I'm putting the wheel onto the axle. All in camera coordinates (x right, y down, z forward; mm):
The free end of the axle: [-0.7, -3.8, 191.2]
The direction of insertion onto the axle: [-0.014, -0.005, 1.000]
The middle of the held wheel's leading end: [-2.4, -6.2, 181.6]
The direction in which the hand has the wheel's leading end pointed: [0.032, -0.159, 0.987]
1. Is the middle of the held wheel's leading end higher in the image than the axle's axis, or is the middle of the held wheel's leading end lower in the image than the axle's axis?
higher
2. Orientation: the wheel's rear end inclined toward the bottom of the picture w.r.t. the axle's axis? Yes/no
yes
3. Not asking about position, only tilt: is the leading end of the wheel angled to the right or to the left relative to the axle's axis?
right
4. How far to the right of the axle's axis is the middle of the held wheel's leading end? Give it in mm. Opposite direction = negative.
-1.8
